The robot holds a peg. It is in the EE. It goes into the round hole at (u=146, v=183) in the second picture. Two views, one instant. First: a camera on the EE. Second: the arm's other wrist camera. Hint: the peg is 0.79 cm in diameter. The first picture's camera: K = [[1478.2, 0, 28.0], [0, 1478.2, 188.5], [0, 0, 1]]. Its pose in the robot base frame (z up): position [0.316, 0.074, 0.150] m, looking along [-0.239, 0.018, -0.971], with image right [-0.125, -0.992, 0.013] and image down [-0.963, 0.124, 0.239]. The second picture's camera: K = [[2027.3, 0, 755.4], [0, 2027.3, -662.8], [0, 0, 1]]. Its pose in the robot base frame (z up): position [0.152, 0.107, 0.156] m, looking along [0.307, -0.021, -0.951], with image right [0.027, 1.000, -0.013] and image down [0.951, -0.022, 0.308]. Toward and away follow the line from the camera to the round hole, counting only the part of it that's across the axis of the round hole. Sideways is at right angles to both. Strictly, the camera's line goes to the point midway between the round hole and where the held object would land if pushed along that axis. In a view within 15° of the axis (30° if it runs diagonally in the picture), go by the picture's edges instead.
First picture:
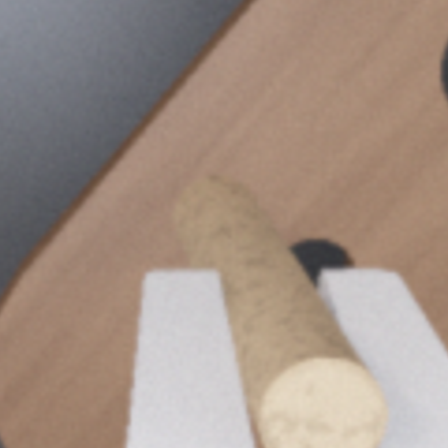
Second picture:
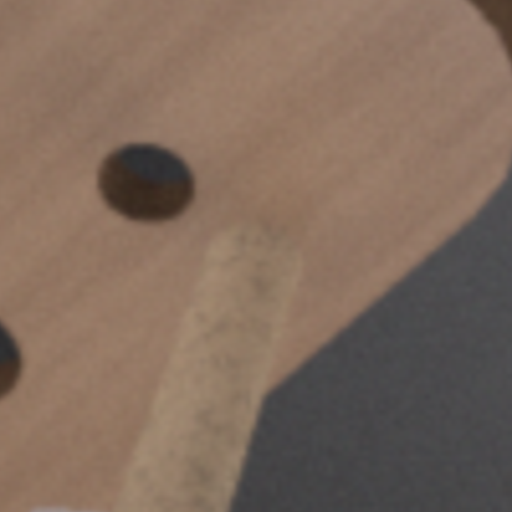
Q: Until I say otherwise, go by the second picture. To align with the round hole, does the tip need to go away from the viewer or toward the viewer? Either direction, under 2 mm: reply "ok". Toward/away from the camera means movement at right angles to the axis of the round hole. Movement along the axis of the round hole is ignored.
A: toward

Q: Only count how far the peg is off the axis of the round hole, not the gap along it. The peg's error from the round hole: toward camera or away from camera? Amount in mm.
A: Away from camera, 3.6 mm.
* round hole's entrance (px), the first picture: (313, 280)
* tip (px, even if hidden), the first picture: (215, 215)
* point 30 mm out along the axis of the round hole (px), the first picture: (393, 399)
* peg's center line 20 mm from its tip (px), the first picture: (249, 278)
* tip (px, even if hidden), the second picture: (256, 256)
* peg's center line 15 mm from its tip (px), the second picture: (208, 397)
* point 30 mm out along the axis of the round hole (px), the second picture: (18, 483)
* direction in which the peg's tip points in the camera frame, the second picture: [0.01, -0.31, 0.95]
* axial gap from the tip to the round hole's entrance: 0.1 mm
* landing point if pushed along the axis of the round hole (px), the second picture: (256, 255)
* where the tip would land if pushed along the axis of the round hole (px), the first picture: (215, 214)
